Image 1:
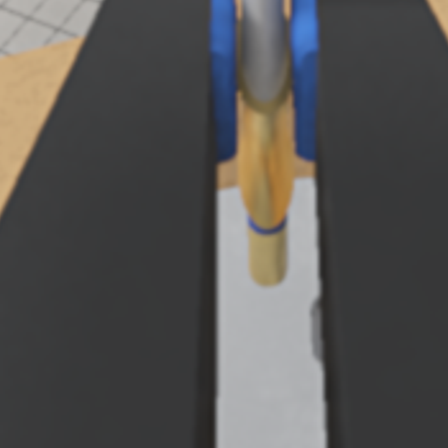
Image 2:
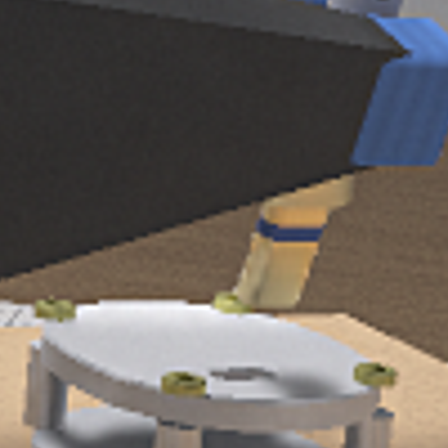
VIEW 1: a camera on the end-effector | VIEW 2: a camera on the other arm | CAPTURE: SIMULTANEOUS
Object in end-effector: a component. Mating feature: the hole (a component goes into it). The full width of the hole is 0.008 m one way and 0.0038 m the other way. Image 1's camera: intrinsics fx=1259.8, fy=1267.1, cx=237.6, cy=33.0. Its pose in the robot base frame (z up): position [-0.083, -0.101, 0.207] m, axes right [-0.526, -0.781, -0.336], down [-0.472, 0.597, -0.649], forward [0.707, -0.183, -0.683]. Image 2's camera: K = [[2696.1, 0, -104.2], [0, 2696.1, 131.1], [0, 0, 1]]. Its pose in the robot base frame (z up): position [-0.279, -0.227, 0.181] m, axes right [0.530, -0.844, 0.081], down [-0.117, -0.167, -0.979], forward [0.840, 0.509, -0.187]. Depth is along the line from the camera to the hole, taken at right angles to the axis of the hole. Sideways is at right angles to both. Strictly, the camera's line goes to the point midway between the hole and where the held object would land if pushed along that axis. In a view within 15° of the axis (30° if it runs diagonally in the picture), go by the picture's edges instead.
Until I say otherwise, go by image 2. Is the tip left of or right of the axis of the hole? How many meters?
Right, 0.0016 m
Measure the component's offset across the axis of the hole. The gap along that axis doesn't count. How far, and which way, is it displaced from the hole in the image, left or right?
1.6 mm right
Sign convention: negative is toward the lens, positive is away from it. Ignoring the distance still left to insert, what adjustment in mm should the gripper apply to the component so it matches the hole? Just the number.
-5.8
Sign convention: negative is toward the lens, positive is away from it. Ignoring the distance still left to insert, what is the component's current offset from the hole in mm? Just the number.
5.8
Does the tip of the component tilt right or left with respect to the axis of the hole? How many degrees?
Left, 11°
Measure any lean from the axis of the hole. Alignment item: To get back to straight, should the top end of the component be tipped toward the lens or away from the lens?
The top end should be tipped 15° away from the lens.
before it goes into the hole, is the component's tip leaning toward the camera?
no
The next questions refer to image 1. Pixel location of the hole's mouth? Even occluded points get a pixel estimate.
(332, 326)
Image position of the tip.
(267, 254)
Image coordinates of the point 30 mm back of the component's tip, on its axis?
(263, 32)
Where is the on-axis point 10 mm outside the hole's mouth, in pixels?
(301, 272)
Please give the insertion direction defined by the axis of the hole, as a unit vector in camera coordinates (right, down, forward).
[0.34, 0.65, 0.68]
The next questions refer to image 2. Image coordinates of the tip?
(266, 297)
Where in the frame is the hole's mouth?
(243, 373)
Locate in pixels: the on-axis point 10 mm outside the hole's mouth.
(253, 285)
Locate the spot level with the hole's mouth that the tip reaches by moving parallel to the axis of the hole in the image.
(259, 361)
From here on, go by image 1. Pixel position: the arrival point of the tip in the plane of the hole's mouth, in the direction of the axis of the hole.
(291, 293)
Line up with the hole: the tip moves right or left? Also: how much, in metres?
Right, 0.0018 m
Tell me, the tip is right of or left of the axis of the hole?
Left
